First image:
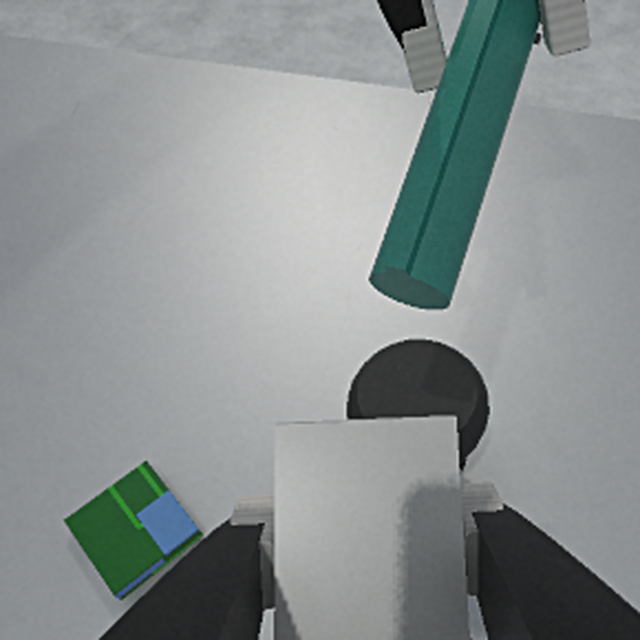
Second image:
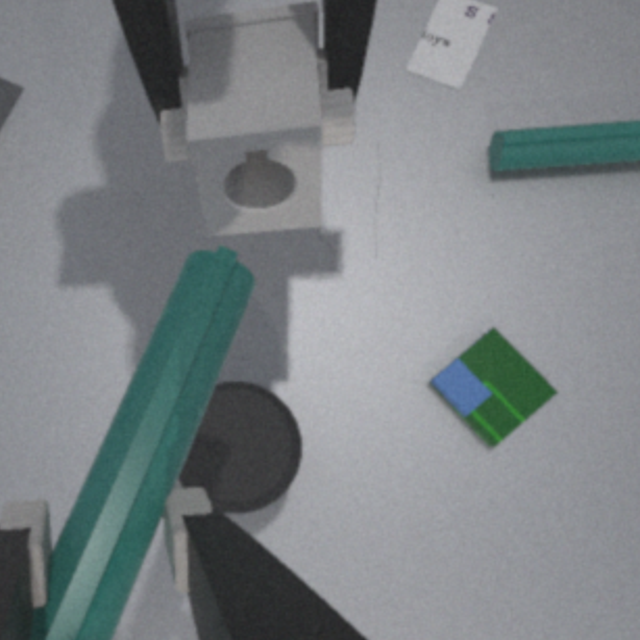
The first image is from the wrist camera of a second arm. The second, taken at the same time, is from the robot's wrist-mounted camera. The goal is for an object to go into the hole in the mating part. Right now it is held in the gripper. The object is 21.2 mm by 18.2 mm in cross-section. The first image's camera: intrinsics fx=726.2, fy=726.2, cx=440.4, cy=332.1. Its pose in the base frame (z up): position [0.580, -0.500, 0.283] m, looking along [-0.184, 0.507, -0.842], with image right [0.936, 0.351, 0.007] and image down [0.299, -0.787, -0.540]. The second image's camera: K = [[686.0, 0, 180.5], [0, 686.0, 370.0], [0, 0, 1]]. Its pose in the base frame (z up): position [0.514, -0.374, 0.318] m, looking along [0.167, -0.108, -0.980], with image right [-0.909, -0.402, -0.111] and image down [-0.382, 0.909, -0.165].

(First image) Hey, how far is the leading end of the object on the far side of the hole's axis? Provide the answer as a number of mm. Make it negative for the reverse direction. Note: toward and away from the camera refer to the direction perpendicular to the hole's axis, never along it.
-3

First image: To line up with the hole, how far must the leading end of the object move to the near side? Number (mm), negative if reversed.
-3

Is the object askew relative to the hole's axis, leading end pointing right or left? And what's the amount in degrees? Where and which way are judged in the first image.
Left, 20°

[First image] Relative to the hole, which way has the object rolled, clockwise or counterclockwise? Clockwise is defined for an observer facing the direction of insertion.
Clockwise

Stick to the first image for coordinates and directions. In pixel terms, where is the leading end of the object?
[409, 292]

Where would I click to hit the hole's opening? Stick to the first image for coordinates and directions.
[367, 432]

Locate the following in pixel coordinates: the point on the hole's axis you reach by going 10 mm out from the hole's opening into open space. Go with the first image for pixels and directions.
[365, 385]

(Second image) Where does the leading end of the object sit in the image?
[220, 273]

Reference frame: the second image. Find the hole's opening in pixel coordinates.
[259, 186]

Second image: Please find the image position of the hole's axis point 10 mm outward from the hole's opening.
[260, 216]

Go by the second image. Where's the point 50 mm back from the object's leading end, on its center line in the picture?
[140, 459]

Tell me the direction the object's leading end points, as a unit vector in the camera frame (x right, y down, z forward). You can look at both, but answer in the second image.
[0.37, -0.86, 0.36]

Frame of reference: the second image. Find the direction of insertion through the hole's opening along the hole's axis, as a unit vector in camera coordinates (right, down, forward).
[0.03, -0.89, 0.45]

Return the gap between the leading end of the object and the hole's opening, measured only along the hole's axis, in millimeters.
29 mm

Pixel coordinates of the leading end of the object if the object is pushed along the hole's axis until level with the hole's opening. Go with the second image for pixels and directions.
[220, 181]

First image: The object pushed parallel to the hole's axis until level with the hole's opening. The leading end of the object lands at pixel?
[415, 428]

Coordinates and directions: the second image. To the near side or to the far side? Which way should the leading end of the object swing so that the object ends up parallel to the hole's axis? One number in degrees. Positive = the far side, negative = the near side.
2

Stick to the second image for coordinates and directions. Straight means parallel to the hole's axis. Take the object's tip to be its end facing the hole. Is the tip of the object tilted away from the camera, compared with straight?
No
